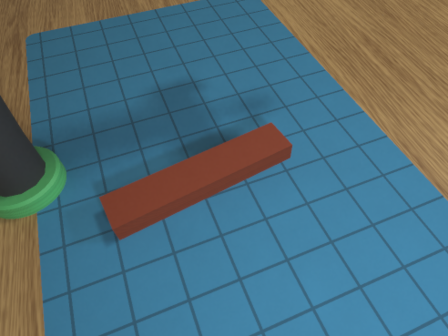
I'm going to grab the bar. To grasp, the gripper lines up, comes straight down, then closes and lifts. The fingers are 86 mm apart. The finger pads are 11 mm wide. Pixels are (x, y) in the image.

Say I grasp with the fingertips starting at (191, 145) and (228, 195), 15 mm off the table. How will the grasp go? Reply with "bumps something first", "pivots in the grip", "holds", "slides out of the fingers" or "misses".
holds
